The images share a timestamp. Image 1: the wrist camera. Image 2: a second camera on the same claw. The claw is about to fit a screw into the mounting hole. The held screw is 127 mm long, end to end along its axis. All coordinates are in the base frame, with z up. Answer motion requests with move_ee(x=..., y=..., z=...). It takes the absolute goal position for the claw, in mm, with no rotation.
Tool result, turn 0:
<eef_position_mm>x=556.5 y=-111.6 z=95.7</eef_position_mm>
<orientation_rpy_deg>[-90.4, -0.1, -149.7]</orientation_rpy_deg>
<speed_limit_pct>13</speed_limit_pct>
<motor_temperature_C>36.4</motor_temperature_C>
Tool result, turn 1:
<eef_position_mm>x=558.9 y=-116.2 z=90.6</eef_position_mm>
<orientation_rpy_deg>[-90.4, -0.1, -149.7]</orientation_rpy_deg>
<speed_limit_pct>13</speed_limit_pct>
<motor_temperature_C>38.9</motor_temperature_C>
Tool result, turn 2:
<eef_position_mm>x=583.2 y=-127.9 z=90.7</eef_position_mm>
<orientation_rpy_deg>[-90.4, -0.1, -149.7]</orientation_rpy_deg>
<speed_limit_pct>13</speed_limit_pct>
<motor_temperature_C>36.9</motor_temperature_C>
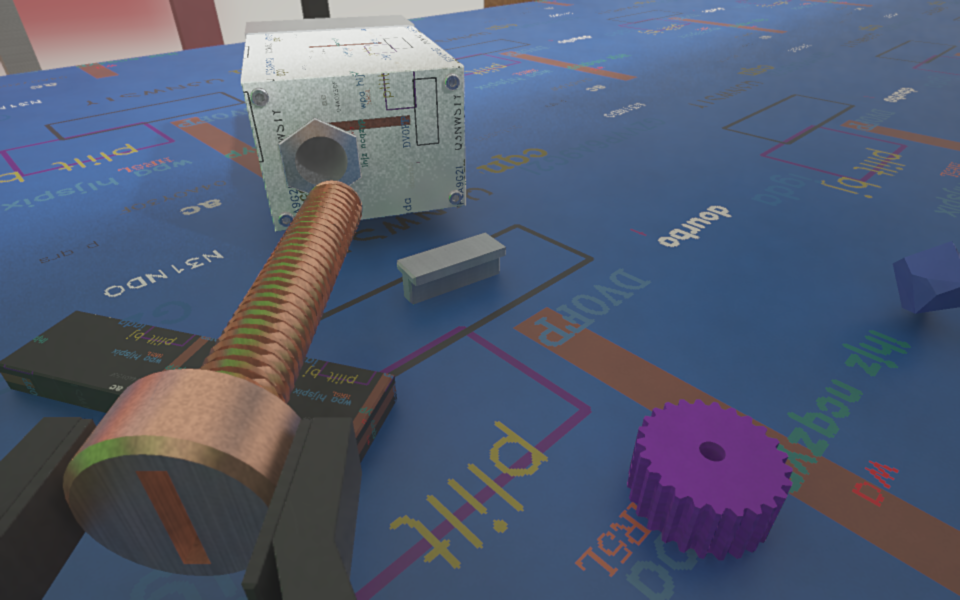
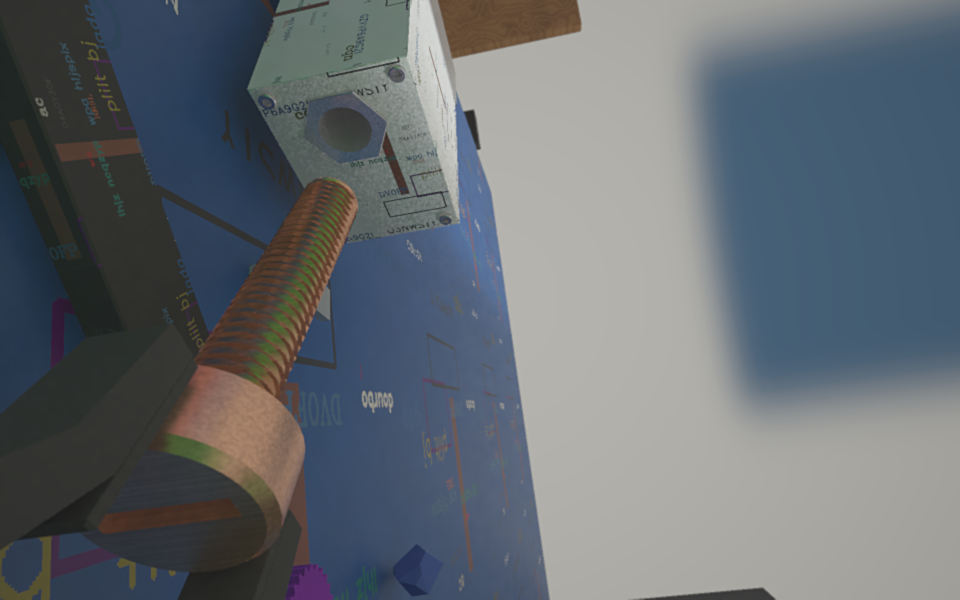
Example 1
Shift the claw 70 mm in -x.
move_ee(x=513.2, y=-127.9, z=90.7)
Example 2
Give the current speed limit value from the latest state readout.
13%
